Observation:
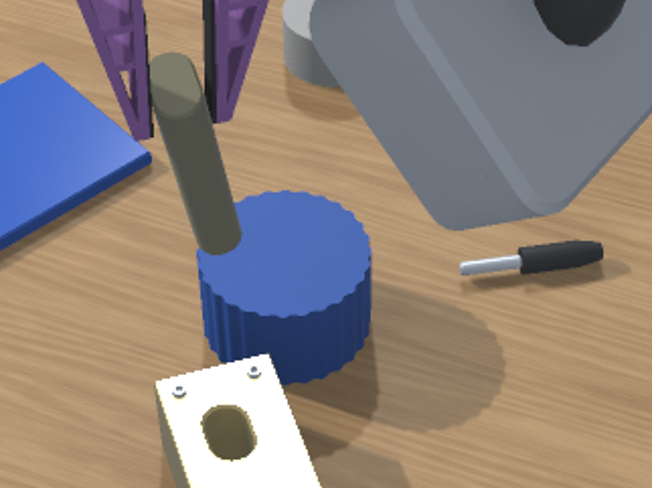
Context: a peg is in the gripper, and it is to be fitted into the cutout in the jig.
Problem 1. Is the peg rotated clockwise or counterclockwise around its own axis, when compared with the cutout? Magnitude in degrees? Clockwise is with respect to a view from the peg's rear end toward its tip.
0°
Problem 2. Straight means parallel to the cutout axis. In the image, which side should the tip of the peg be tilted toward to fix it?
Left
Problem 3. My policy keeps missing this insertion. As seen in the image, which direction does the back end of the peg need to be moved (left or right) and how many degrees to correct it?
Right, 6 degrees
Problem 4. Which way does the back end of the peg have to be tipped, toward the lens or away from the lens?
Away from the lens
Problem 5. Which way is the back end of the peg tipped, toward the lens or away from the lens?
Toward the lens
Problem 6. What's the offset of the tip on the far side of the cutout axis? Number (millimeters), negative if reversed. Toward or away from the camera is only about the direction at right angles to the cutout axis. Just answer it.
4.6
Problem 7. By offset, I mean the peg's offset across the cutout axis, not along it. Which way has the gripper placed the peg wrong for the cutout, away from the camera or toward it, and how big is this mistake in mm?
Away from the camera, 4.6 mm.
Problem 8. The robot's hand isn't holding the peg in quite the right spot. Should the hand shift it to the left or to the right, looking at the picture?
It should shift it to the left.
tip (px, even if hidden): (215, 225)
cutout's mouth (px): (228, 431)
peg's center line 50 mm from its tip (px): (175, 91)
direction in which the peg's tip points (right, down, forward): [0.08, 0.43, 0.90]
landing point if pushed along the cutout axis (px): (231, 417)
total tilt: 14°
